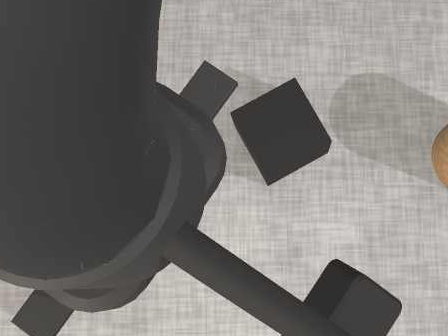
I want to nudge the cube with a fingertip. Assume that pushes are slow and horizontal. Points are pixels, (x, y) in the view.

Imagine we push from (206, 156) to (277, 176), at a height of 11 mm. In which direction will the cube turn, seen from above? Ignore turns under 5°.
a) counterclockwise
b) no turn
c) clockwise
a
